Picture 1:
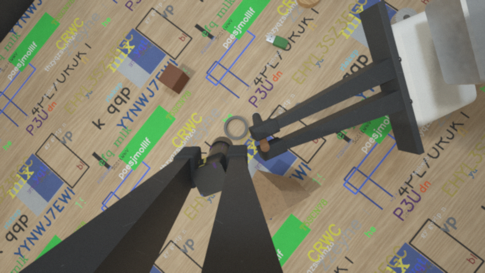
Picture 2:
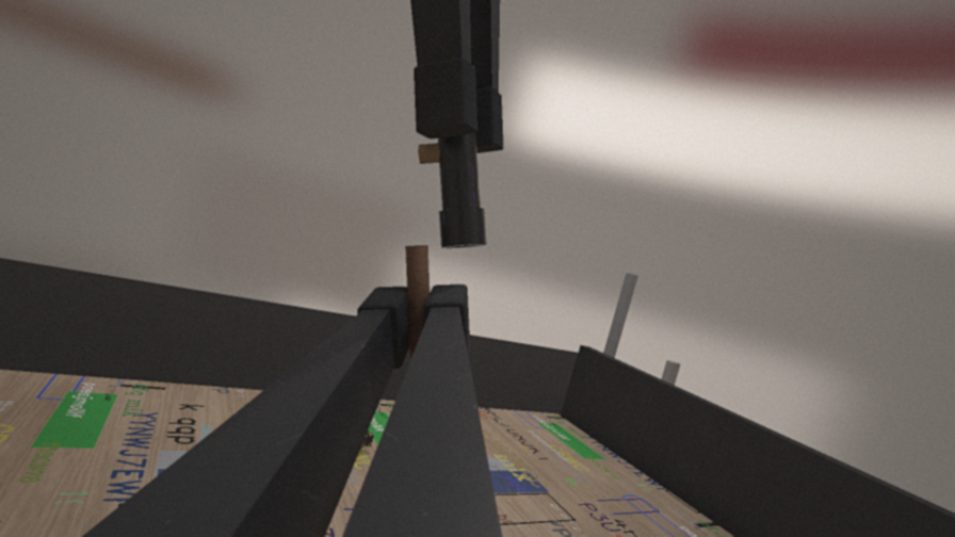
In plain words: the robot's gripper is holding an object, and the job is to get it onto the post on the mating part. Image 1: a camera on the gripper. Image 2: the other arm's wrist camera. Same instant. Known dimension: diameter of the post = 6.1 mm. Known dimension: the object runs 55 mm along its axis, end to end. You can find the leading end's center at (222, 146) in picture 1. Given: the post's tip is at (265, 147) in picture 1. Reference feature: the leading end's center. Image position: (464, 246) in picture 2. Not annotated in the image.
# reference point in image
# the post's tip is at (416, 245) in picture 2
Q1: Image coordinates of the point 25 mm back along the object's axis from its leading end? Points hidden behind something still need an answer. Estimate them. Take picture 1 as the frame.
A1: (218, 158)
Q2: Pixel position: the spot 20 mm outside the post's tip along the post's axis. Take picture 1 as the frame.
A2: (267, 155)
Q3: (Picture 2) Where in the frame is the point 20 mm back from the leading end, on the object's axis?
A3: (459, 184)
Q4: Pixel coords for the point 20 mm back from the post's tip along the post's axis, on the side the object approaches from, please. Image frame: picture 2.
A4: (413, 171)
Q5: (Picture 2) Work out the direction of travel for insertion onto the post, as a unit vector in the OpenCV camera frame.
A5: [0.04, 1.00, 0.02]
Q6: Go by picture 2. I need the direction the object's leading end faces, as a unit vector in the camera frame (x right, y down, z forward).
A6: [0.07, 1.00, -0.01]
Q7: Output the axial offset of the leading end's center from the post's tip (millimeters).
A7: 0.4
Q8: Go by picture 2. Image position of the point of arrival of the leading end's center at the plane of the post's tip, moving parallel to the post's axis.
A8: (464, 247)
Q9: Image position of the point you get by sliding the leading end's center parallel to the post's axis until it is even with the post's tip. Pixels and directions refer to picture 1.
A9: (222, 146)
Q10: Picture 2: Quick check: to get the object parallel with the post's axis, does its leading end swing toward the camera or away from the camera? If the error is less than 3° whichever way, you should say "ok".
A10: ok
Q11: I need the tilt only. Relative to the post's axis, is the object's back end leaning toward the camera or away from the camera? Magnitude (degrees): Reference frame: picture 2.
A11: 2° away
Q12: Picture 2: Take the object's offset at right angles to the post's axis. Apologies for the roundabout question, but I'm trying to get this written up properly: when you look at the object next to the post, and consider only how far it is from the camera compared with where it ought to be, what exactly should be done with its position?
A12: Move it closer to the camera
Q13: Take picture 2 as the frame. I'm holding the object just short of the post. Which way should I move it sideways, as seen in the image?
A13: Left.
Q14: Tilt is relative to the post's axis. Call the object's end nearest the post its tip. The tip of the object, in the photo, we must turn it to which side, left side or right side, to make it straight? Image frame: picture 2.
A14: left
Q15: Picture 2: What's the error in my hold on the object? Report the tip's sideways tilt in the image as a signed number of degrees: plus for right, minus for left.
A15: 2°
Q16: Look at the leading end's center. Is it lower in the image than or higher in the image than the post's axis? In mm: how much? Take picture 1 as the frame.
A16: 0.6 mm higher
